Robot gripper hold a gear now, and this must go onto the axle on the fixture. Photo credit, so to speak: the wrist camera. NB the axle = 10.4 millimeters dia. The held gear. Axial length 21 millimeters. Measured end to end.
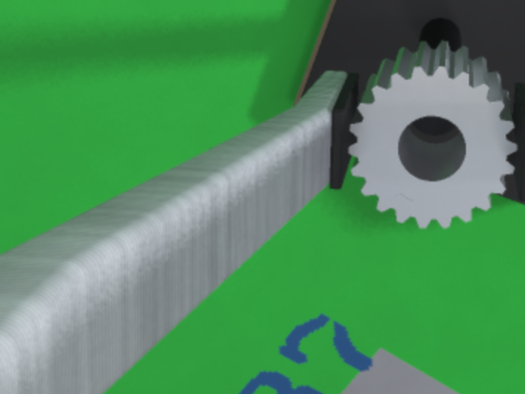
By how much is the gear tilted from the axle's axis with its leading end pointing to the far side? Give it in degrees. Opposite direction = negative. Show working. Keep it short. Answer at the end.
If it were straight, the gear would be seen about 15° from end-on
It's seen about 15° from end-on
Its rear end leans 15 - 15 = 0°
=> 0
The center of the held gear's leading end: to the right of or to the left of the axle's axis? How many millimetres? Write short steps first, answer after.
Leading end at (435, 114), axle at (434, 108)
Gap along the axis ≈ 4.0 mm
Pushed straight on, it lands at (435, 108)
Its miss has a component of 1.2 px right
Scale that way ≈ 5.4 px/mm
Offset = 1.2 / 5.4 = 0.2 mm
=> right, 0.2 mm
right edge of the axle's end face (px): (462, 110)
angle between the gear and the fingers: 1°
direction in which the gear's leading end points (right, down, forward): [0.04, -0.22, 0.97]
